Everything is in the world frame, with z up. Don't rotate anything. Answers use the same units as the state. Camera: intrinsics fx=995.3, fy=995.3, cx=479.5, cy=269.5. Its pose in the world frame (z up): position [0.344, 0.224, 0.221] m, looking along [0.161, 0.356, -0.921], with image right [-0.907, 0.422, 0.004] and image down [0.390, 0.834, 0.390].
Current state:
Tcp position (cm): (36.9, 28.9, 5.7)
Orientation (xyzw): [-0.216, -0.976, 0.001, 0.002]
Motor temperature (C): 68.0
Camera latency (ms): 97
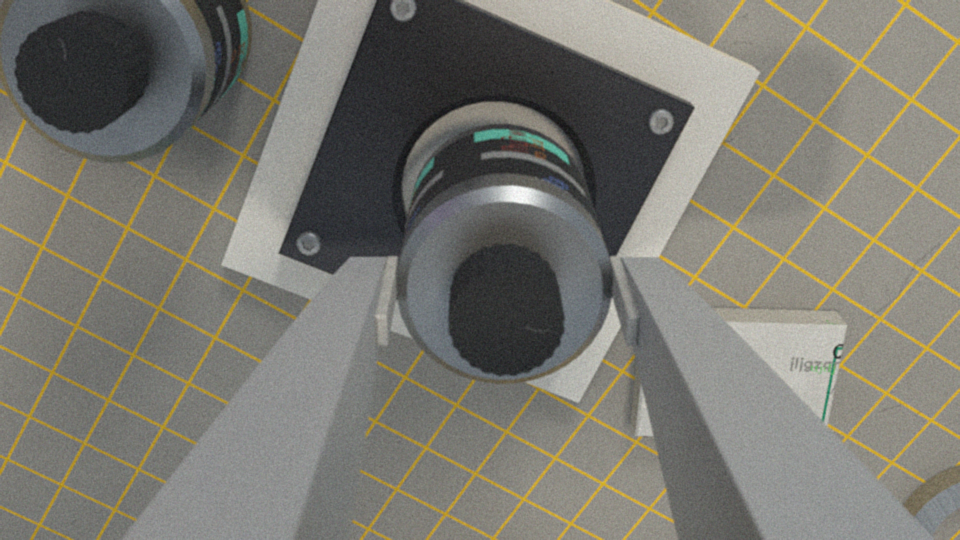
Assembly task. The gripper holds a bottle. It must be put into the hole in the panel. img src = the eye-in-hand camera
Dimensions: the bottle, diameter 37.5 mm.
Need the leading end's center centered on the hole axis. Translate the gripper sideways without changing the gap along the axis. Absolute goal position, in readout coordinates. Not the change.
(37.0, 28.8, 5.7)
